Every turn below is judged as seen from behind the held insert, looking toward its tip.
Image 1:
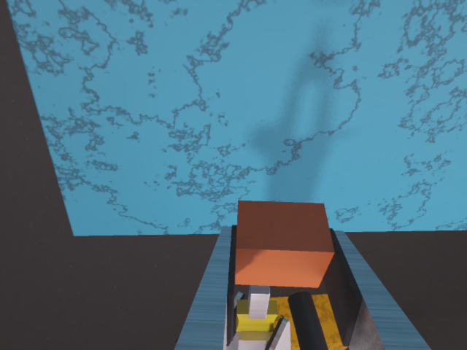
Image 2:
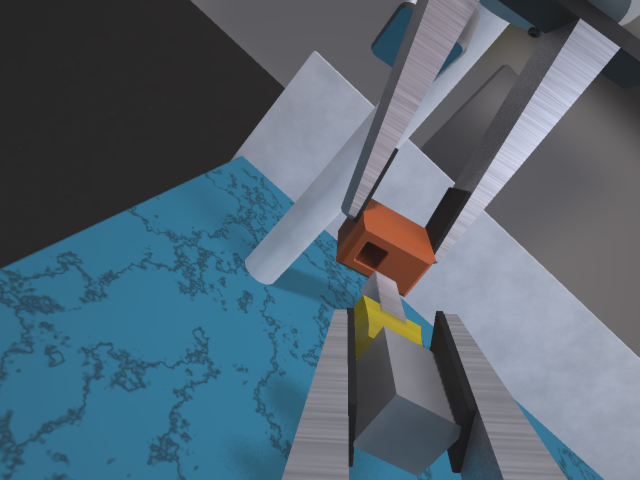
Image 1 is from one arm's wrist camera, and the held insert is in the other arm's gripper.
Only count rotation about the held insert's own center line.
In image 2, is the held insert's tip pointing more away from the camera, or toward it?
Away
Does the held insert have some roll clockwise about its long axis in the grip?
Yes
